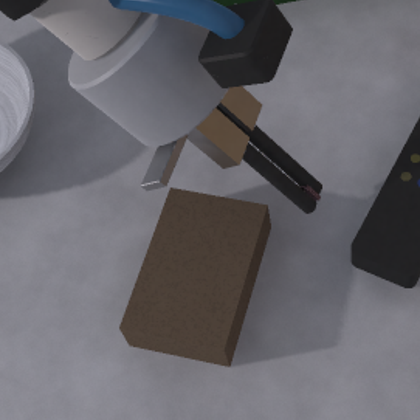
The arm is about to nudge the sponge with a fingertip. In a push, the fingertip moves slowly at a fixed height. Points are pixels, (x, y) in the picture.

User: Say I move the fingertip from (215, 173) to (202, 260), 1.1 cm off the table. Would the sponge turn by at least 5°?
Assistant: No
